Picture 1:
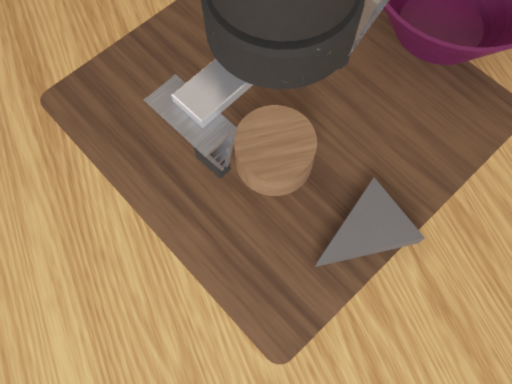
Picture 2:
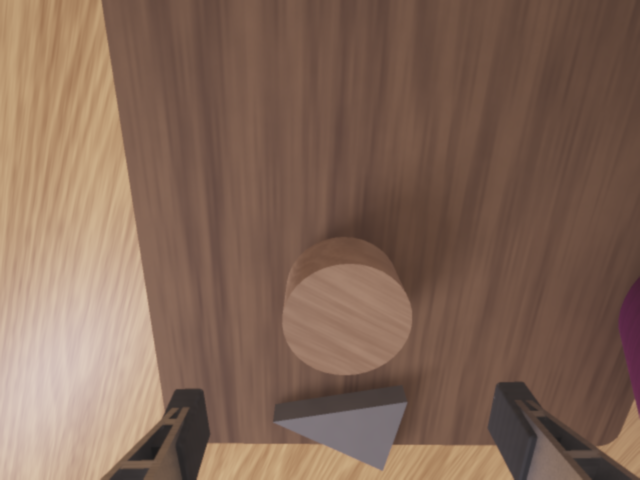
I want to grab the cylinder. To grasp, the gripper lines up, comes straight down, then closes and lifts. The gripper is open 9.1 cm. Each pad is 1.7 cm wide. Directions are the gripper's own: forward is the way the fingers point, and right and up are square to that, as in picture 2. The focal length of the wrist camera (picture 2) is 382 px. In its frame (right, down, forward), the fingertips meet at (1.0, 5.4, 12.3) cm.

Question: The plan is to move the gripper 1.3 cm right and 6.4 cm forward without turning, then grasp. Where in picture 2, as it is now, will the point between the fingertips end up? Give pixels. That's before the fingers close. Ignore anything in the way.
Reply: (365, 304)

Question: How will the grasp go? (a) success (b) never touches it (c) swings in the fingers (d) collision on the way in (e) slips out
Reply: a
